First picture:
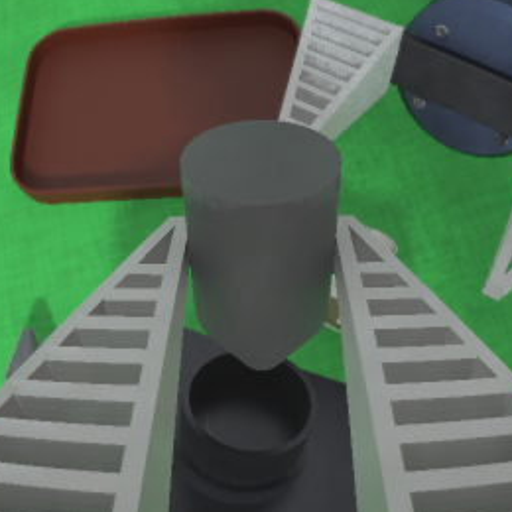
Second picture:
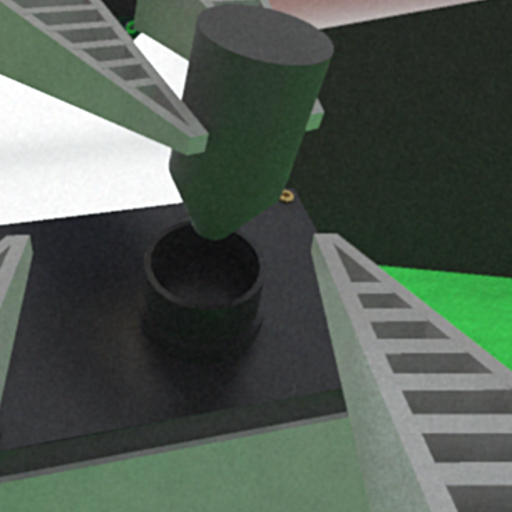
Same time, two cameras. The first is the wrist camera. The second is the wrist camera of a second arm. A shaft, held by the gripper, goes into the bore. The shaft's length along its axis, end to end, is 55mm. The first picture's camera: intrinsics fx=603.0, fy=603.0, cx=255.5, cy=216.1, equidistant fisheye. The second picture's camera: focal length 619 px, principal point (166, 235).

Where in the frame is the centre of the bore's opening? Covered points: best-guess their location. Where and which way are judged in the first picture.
(250, 398)

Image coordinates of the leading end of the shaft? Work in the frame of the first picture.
(262, 354)

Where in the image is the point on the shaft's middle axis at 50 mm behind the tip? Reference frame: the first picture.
(261, 180)

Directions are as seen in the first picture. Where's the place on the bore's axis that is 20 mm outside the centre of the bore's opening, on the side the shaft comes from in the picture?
(262, 349)

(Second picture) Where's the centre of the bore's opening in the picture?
(205, 261)

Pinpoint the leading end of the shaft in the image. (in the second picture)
(211, 227)

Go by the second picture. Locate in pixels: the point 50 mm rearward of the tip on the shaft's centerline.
(259, 54)

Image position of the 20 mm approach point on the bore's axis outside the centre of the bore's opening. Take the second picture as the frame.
(210, 211)

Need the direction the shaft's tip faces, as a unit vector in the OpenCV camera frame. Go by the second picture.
[-0.16, 0.75, 0.65]

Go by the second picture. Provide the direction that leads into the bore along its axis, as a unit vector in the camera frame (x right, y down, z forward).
[-0.03, 0.71, 0.70]

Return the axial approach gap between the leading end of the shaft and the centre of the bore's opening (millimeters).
16 mm

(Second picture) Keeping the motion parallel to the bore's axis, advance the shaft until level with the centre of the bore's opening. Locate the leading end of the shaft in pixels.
(207, 267)

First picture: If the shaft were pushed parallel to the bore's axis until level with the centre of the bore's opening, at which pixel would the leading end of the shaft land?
(252, 392)

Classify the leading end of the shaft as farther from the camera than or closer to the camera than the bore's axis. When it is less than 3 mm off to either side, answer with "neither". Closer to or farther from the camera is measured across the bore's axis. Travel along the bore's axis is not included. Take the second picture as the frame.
neither

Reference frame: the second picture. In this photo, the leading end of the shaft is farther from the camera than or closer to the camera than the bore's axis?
Closer

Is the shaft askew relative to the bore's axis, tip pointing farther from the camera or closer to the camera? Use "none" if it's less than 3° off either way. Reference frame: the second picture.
Closer

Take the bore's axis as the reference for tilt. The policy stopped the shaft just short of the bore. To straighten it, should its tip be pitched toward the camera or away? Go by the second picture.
Its tip should be pitched away from the camera.

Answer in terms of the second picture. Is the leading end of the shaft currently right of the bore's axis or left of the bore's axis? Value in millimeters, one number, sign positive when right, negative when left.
1

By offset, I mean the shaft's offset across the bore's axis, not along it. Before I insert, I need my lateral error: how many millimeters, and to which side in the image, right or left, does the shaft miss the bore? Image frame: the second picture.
1 mm, right

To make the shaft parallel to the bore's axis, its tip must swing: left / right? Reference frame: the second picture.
Right

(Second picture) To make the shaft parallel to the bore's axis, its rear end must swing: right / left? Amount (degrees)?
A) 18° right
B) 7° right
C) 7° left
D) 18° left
C

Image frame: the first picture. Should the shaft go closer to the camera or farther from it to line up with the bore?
Closer
